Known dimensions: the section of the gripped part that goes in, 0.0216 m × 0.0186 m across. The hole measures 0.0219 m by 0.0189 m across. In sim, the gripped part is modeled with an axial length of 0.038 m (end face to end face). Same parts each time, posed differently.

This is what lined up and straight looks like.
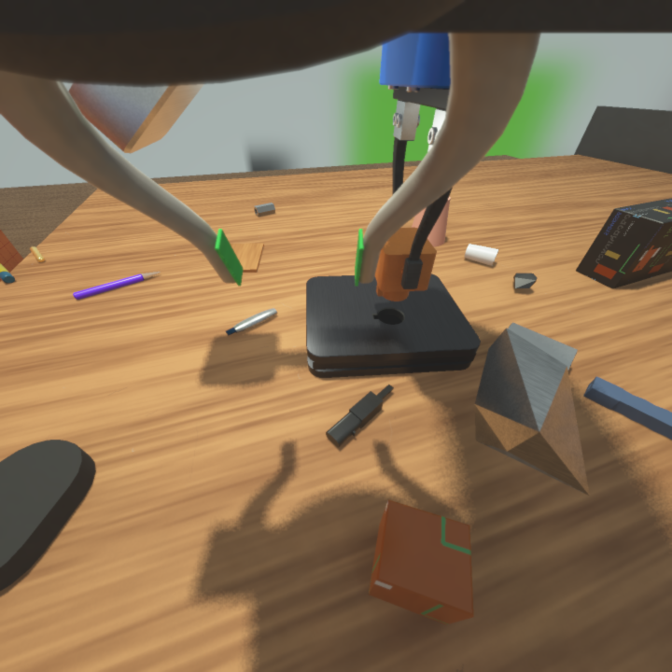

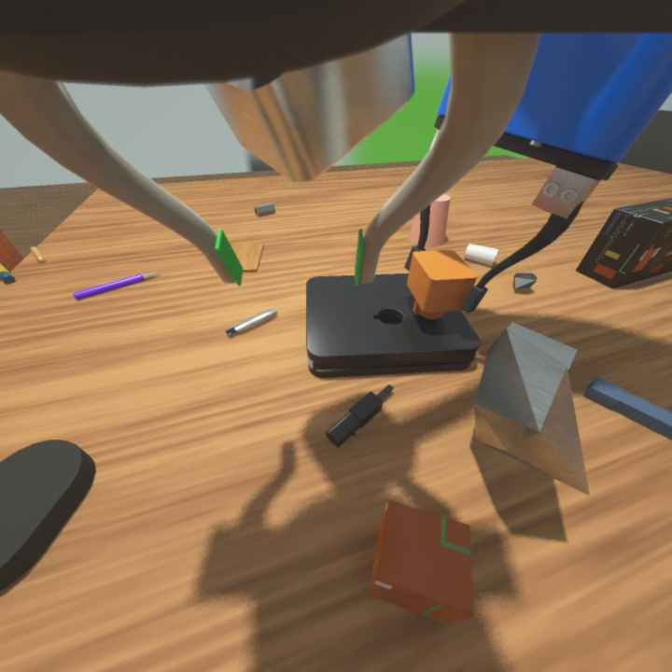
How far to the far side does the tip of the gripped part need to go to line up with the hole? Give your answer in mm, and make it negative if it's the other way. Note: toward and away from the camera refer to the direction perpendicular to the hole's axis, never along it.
-10
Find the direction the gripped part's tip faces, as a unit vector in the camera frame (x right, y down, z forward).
[-0.01, 0.74, 0.67]

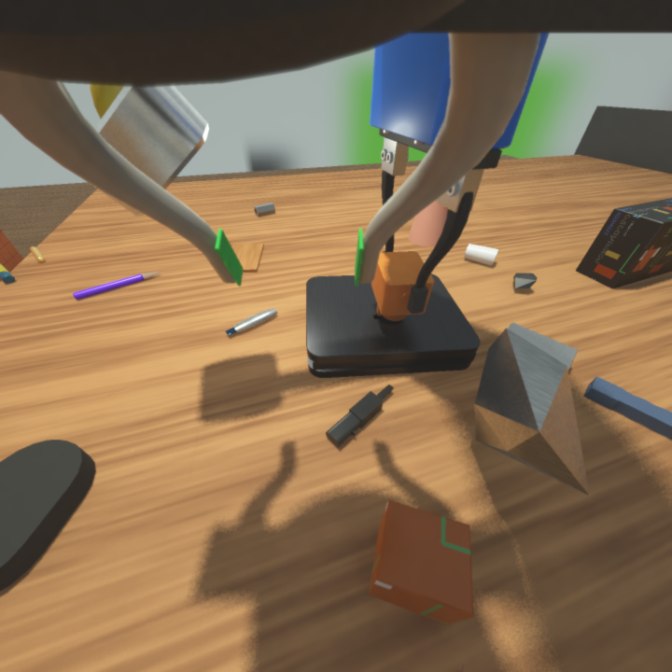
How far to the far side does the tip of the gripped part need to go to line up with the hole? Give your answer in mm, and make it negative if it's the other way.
-1
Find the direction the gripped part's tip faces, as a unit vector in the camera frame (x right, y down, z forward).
[-0.01, 0.70, 0.71]

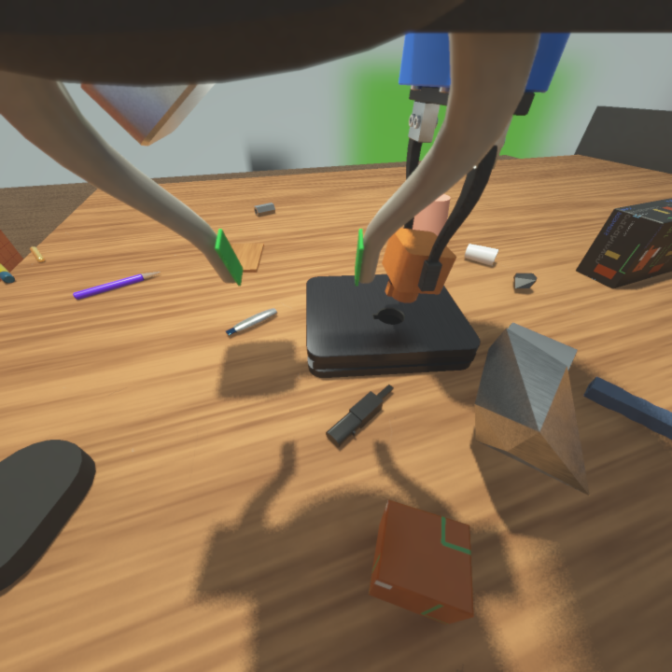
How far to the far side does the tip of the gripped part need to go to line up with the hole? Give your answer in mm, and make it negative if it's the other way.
0
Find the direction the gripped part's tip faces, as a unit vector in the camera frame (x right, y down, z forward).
[-0.16, 0.74, 0.65]
